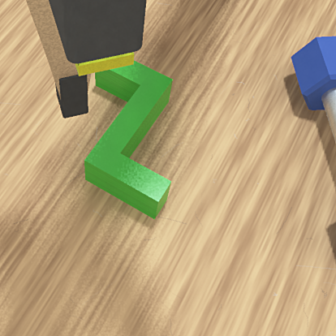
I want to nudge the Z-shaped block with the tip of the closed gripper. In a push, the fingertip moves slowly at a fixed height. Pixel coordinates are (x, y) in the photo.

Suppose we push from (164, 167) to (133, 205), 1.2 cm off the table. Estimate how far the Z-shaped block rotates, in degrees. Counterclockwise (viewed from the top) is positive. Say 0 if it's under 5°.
-18
